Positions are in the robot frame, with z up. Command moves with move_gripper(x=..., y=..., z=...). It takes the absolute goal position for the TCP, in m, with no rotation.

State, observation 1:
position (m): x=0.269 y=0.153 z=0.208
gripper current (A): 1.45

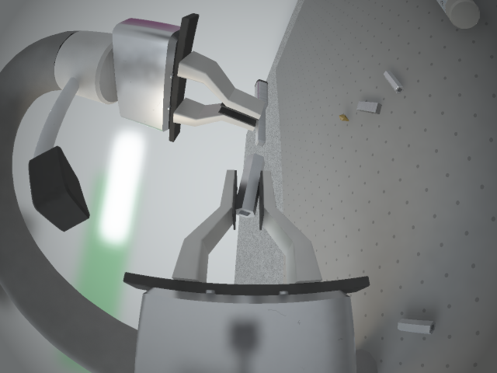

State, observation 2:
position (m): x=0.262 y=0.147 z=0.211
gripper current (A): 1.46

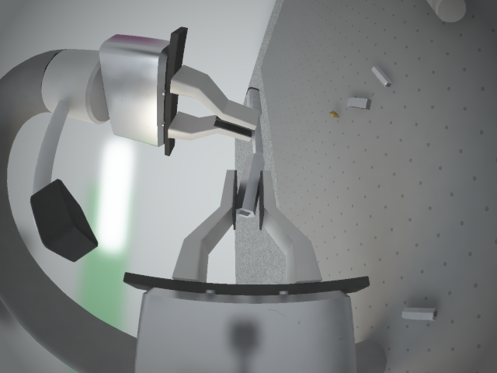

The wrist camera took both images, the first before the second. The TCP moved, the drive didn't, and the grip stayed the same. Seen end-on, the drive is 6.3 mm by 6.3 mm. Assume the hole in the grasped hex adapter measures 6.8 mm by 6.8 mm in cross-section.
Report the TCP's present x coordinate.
0.262 m
